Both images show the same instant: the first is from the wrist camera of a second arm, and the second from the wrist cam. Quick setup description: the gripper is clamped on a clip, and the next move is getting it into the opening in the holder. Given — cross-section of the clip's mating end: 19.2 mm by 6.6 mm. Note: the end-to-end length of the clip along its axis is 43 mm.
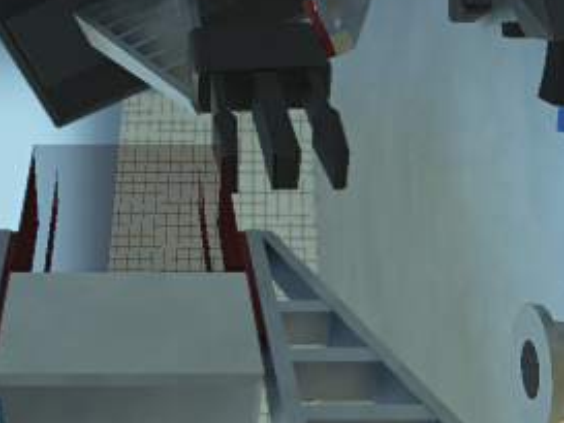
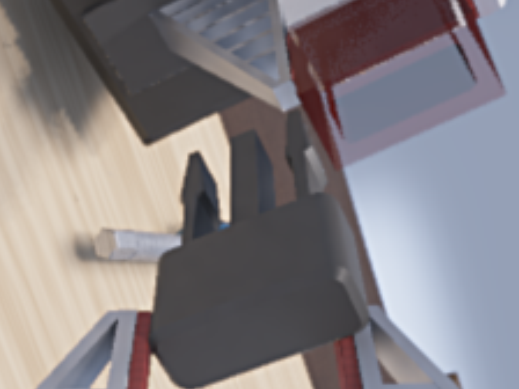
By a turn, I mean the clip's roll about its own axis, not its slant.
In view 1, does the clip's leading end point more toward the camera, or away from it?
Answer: toward
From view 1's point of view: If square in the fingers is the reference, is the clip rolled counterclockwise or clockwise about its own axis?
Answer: clockwise
